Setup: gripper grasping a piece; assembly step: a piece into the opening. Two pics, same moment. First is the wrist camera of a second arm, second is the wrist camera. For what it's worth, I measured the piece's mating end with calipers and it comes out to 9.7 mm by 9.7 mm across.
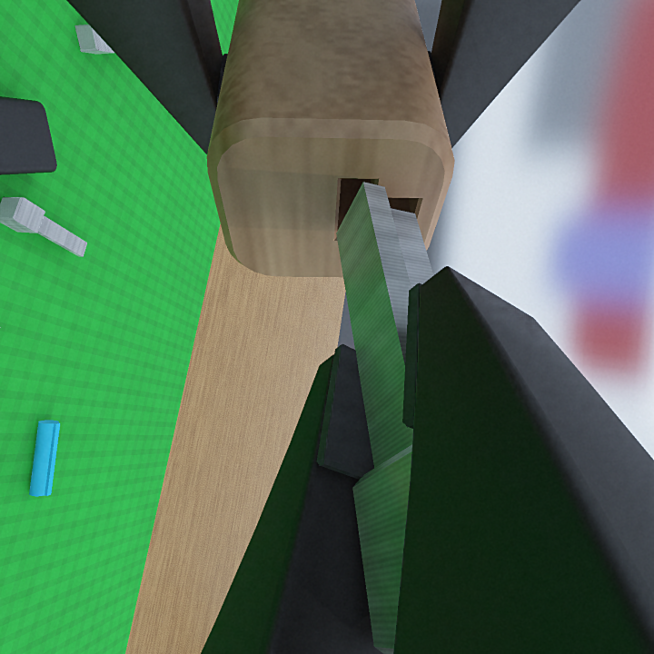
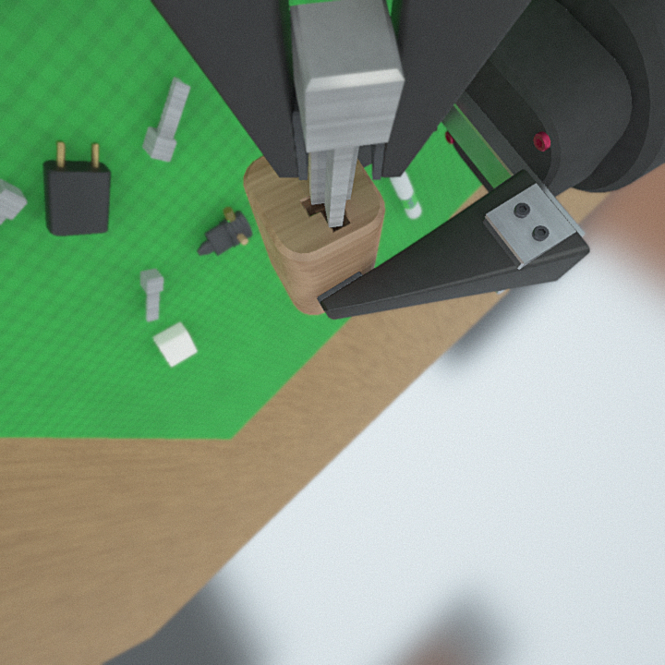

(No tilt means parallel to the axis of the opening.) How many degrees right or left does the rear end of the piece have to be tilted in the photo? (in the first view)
6° left.
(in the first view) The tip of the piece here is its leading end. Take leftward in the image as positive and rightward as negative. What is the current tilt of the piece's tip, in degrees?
6°
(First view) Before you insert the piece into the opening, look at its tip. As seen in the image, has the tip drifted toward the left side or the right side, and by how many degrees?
The left side, 6 degrees
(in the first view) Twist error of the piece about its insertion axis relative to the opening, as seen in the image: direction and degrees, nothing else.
clockwise 19°
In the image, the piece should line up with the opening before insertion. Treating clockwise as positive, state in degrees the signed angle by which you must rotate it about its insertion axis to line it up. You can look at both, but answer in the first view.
-19°
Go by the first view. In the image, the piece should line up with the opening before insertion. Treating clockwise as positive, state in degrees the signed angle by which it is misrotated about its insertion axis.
+19°
